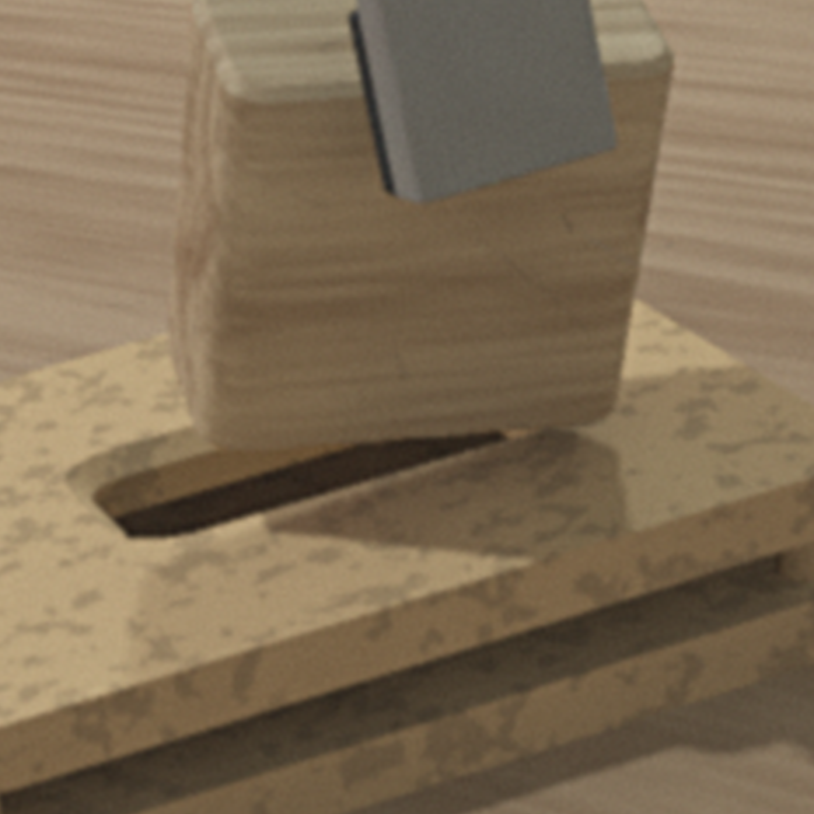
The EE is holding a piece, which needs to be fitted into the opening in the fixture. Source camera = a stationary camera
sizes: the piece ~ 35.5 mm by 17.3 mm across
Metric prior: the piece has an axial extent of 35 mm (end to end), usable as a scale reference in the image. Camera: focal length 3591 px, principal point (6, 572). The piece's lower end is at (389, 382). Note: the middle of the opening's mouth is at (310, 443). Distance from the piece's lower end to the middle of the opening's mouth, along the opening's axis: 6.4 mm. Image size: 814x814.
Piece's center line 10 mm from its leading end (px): (401, 283)
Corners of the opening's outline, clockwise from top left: (75, 468), (463, 354), (552, 416), (145, 538)
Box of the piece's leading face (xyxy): [172, 314, 611, 455]
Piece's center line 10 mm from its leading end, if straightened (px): (372, 270)
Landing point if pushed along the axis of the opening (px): (400, 453)

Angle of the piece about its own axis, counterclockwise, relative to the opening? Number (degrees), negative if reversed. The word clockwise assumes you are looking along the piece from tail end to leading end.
-9

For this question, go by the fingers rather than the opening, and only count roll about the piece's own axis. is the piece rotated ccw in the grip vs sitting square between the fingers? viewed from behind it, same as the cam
no

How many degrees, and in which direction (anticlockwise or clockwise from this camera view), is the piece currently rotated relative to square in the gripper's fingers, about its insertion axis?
6°, clockwise

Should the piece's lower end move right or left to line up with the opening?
Left

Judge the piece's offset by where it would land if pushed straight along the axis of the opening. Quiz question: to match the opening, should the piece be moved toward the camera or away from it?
Away from it

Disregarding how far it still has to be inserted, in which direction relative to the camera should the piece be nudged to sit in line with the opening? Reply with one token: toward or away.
away

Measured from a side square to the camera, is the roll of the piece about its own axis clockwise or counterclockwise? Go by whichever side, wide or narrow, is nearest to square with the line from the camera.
Counterclockwise

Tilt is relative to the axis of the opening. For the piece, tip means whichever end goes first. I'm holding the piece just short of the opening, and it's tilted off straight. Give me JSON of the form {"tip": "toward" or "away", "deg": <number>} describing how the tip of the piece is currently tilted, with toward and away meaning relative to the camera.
{"tip": "away", "deg": 16}

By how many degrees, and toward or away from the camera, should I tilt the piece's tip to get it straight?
16 degrees, toward the camera.

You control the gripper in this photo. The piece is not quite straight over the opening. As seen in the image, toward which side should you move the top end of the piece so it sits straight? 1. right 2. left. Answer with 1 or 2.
2
